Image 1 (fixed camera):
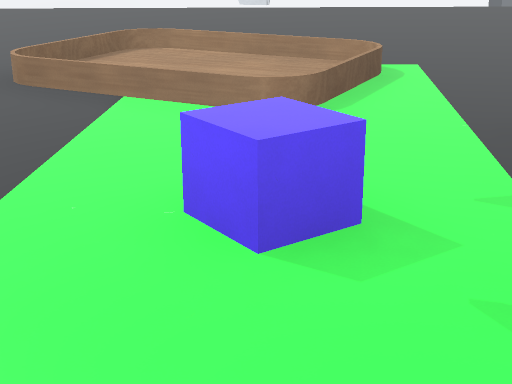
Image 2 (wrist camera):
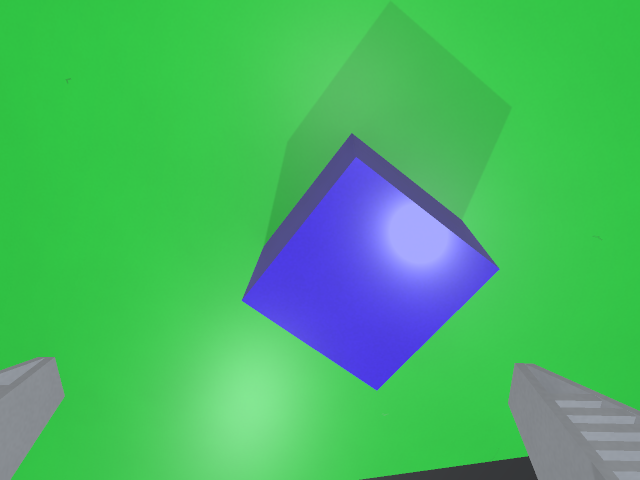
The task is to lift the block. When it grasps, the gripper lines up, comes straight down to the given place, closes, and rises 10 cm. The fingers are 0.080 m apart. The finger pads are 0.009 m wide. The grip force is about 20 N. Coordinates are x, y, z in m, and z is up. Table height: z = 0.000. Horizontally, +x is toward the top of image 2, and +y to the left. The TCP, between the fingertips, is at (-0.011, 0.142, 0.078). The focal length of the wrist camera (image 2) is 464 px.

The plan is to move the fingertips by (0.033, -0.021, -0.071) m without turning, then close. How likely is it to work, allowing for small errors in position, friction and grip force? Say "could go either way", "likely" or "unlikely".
unlikely
